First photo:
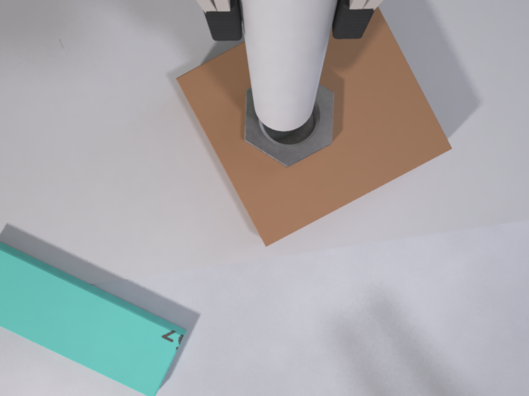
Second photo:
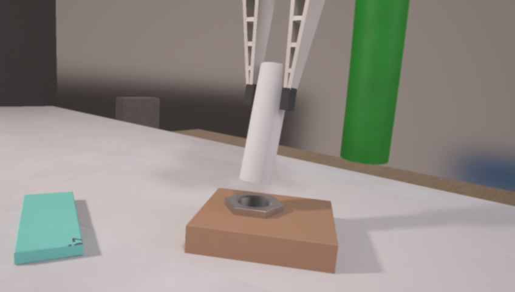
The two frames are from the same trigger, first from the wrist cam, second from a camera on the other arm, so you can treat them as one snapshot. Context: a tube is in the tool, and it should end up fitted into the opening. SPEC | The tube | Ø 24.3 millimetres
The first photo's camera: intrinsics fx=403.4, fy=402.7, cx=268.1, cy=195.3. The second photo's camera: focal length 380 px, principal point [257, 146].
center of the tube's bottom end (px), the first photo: [283, 102]
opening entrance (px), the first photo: [289, 116]
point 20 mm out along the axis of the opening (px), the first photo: [291, 107]
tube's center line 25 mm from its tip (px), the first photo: [284, 74]
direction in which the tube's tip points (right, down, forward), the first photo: [0.02, 0.17, 0.98]
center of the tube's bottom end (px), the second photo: [255, 181]
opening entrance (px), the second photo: [254, 200]
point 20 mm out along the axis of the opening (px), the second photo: [256, 175]
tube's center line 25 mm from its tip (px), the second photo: [261, 148]
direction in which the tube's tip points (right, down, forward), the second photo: [-0.19, 0.98, 0.00]
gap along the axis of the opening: 13.9 mm
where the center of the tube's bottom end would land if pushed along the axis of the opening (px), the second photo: [253, 199]
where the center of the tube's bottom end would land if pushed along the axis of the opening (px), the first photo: [282, 109]

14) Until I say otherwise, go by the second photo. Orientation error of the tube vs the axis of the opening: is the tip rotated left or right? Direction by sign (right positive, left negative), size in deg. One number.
-6

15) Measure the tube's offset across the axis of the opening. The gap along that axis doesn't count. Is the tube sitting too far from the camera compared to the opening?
Yes

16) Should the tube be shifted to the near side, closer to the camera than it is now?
Yes

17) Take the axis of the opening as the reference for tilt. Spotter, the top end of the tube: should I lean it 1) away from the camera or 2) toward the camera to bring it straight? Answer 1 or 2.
2

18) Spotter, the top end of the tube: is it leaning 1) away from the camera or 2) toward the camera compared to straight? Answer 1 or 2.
1

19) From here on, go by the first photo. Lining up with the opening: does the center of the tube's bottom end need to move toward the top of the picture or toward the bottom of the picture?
down

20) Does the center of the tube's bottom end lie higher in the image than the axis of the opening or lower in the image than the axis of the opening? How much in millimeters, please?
3.2 mm higher
